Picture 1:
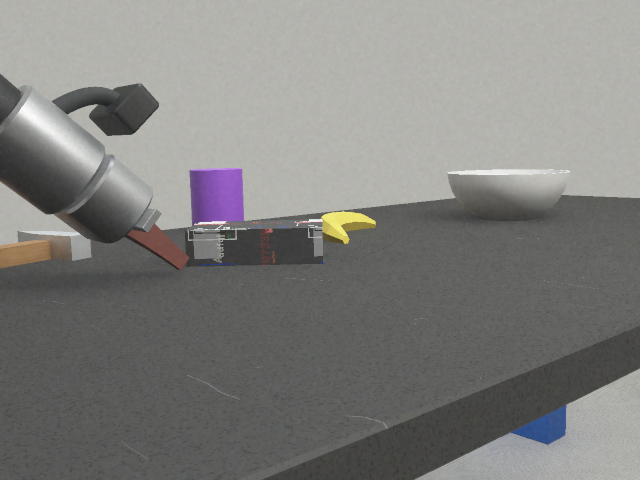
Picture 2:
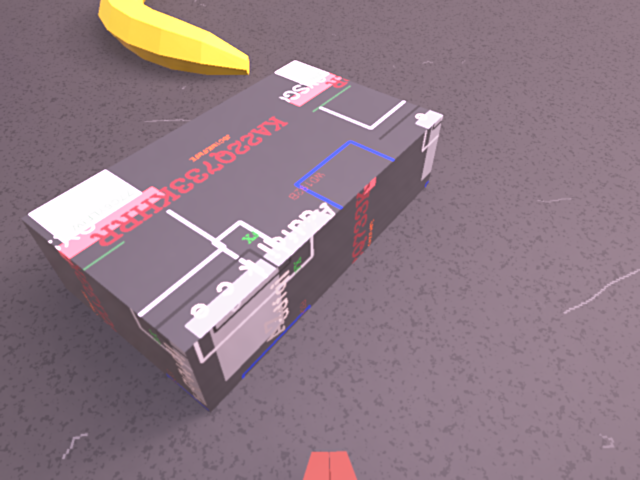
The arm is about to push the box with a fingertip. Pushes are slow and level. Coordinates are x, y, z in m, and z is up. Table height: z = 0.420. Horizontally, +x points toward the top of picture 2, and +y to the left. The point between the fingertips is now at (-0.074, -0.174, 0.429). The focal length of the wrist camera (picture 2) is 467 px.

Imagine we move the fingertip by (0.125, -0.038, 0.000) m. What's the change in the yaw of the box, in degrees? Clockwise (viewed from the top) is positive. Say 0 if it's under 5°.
-9

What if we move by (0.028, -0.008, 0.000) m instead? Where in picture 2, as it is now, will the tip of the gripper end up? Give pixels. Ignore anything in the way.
(355, 366)
